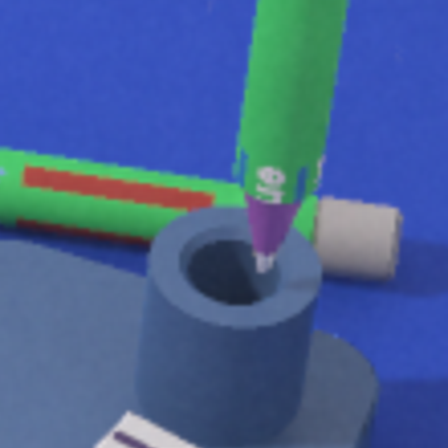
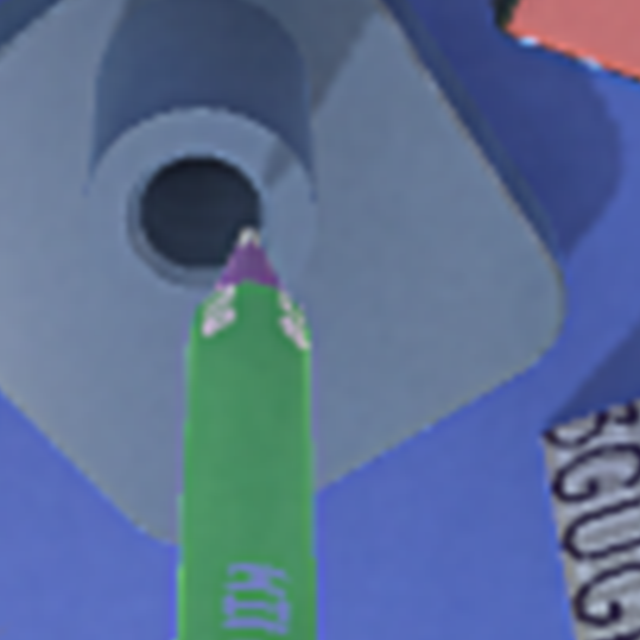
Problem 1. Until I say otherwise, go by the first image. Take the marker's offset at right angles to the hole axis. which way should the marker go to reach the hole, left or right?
left

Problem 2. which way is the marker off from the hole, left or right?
right

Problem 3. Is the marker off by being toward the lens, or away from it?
Toward the lens, 3.3 mm.
